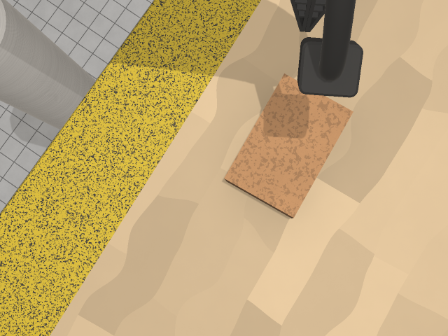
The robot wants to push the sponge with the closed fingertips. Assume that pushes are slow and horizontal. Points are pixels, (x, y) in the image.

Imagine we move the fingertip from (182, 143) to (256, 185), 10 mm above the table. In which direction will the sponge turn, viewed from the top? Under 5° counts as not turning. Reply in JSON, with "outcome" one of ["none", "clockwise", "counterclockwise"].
{"outcome": "counterclockwise"}
